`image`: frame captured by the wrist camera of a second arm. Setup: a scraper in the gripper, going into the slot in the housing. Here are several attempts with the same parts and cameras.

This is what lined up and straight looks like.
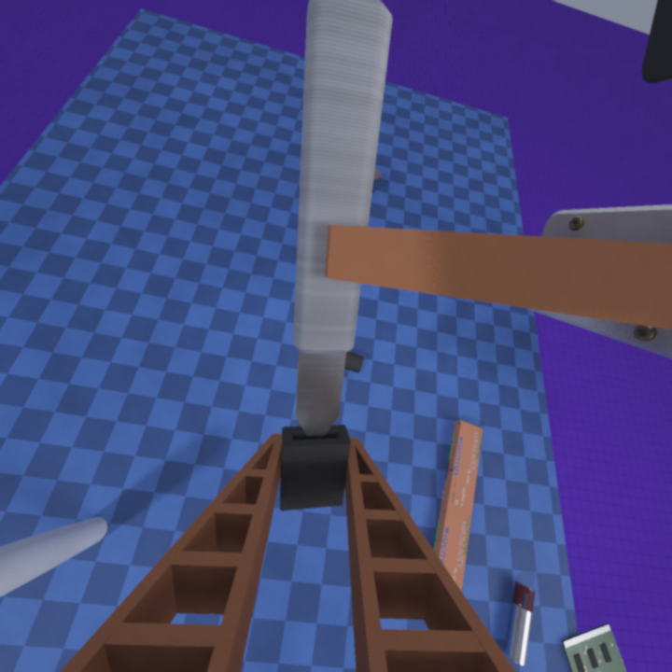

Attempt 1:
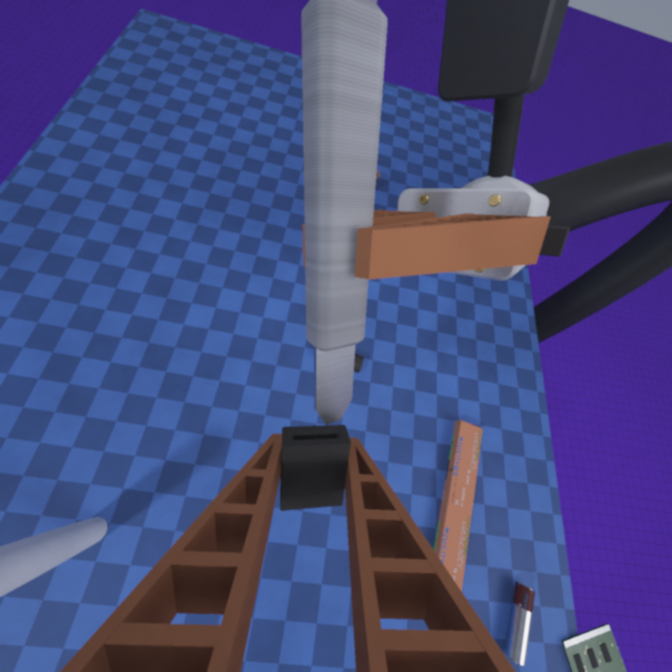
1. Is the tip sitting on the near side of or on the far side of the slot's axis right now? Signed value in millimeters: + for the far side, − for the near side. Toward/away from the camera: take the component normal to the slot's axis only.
8
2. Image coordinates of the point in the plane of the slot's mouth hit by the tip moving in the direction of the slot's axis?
(332, 422)
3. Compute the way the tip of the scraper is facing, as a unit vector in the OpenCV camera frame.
[-0.03, 0.91, 0.41]

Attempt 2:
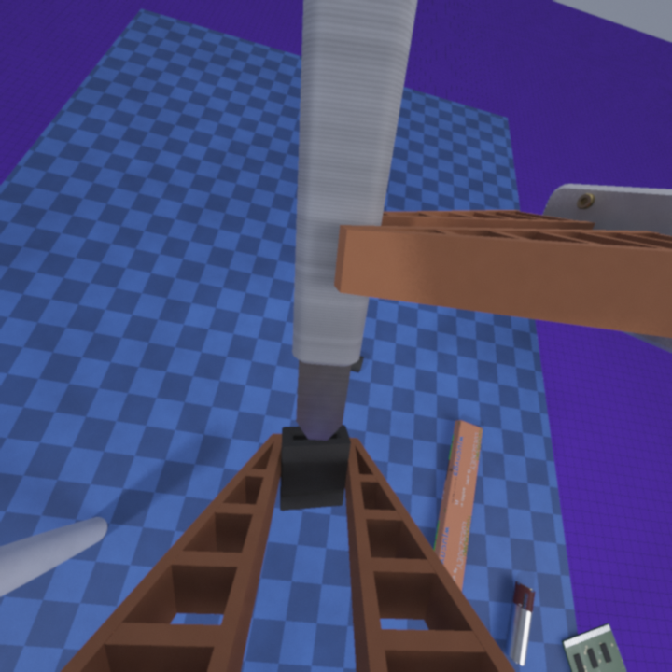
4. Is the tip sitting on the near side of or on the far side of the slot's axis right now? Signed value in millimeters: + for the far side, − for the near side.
-4
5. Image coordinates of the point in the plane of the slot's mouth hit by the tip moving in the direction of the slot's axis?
(317, 443)
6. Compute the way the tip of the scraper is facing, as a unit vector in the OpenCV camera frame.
[-0.10, 0.87, 0.48]

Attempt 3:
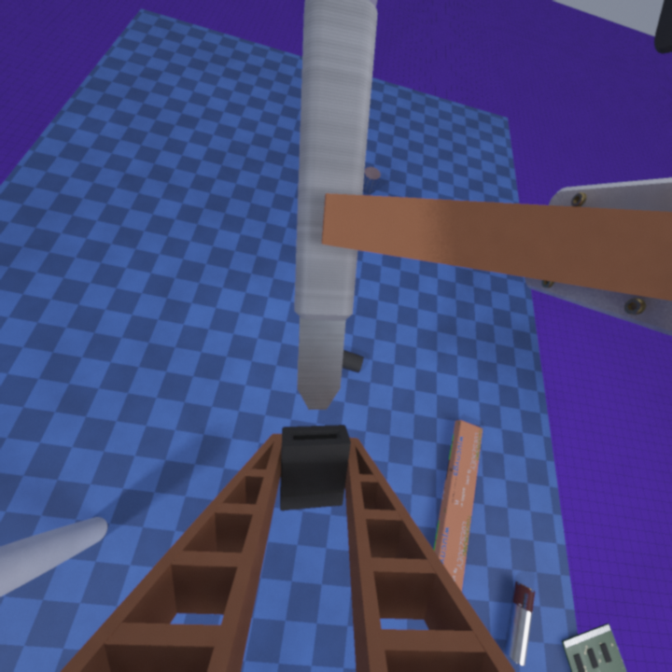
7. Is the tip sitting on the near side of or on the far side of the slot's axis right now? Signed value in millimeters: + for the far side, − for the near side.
3
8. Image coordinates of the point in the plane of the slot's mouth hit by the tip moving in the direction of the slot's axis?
(315, 429)
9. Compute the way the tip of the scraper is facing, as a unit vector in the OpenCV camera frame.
[-0.07, 0.97, 0.25]

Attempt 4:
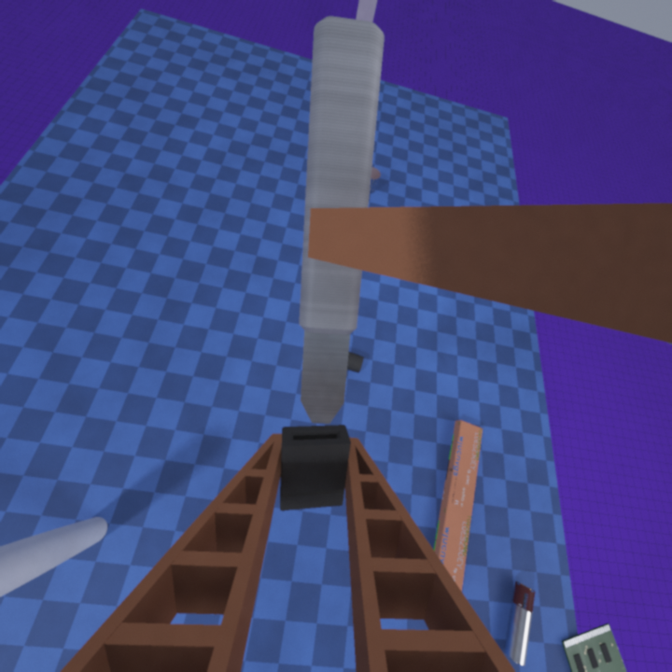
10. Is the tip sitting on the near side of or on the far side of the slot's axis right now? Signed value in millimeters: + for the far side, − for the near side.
1
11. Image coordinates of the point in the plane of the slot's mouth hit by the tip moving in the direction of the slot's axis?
(319, 433)
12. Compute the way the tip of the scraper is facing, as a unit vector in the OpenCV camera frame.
[-0.08, 0.97, 0.22]

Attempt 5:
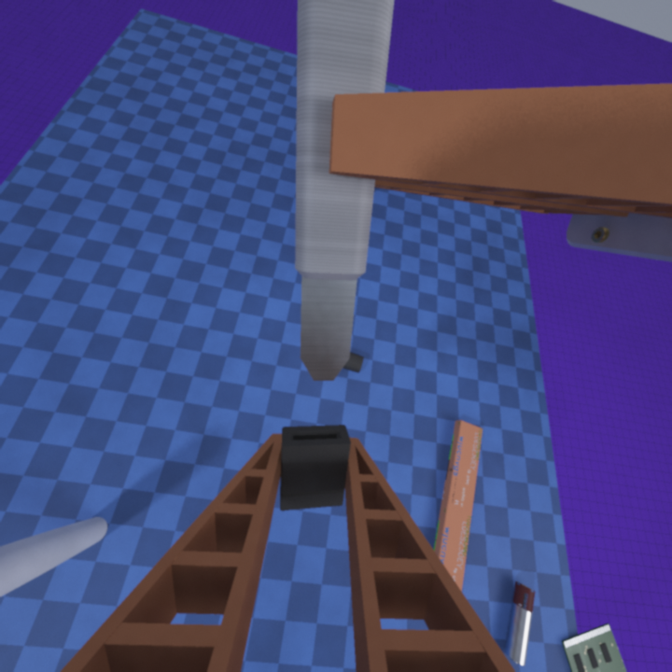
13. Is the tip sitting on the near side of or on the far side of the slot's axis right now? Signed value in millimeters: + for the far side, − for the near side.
-3
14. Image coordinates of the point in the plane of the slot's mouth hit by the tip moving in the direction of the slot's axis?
(318, 441)
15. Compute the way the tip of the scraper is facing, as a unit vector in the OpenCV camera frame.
[-0.07, 0.91, 0.40]

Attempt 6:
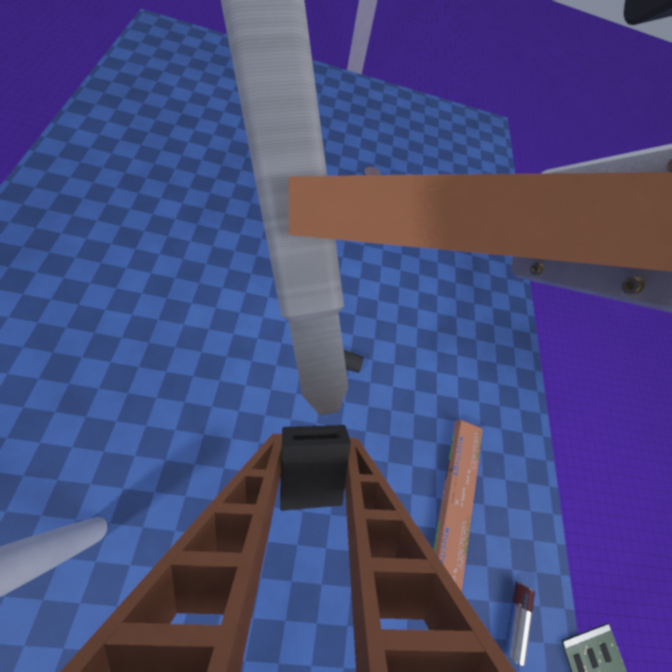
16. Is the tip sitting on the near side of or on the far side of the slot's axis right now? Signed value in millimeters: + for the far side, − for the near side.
-3
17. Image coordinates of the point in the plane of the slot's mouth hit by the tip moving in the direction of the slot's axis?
(326, 442)
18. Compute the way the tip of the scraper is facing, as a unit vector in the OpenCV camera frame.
[0.13, 0.95, 0.27]

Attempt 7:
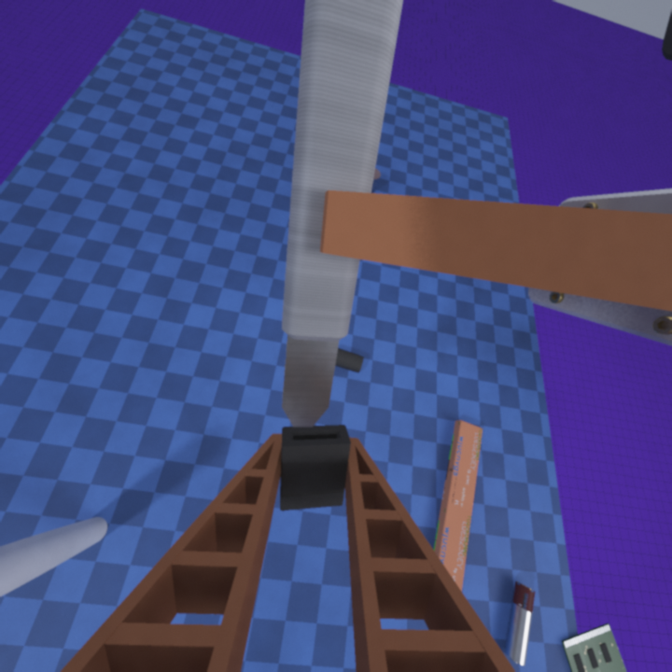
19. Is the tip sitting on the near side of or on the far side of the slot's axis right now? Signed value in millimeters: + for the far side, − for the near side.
-4
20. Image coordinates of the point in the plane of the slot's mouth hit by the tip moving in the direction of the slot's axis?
(302, 442)
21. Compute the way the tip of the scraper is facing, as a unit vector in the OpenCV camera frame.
[-0.14, 0.92, 0.38]
